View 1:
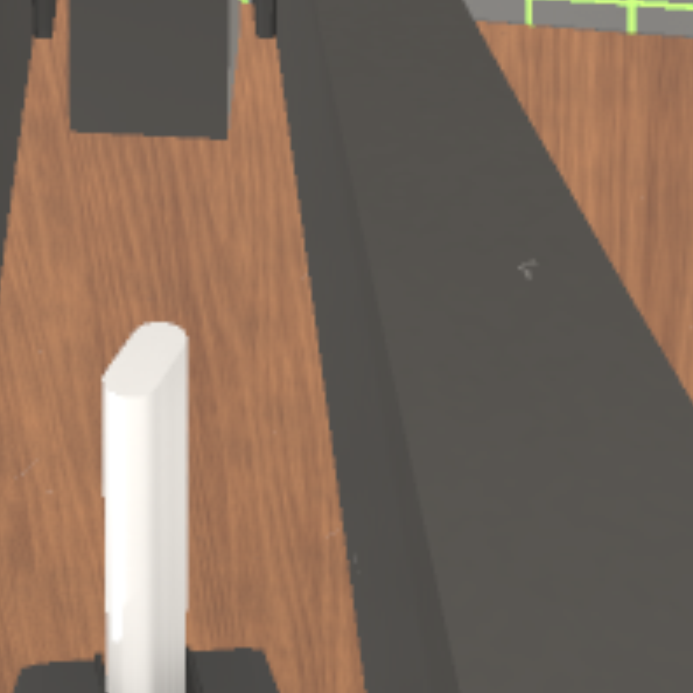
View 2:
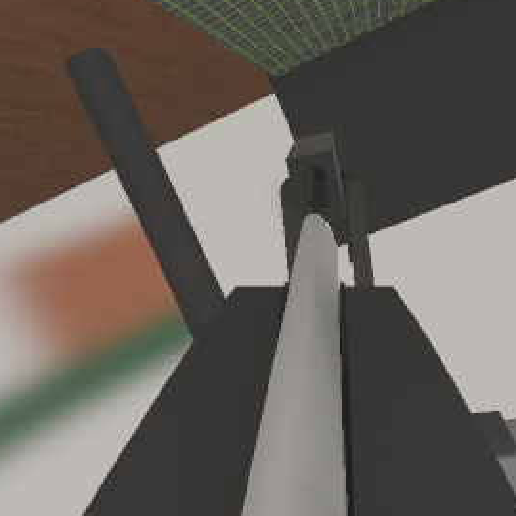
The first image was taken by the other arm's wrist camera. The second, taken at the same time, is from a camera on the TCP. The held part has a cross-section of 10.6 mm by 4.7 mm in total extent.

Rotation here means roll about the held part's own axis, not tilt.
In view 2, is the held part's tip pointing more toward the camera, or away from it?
away
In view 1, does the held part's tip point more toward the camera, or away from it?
toward
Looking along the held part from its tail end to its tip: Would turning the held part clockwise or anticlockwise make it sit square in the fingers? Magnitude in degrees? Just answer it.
clockwise, 29°
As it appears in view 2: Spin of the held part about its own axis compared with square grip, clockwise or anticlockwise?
anticlockwise
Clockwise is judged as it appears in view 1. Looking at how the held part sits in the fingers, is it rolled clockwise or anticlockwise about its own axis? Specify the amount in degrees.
clockwise, 29°
